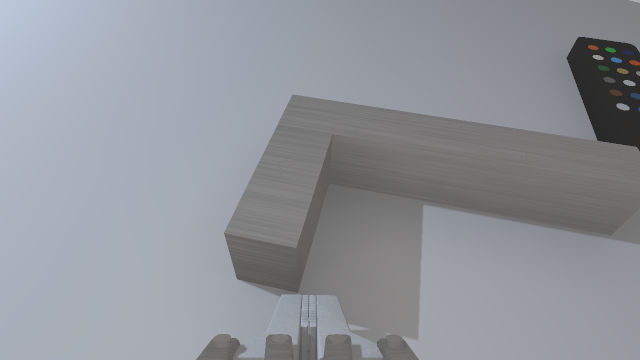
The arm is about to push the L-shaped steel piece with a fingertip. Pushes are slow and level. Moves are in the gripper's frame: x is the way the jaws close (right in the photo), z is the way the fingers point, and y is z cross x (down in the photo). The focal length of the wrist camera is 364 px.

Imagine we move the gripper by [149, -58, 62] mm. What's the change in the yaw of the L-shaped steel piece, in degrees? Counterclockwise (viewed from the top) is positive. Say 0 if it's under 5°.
19
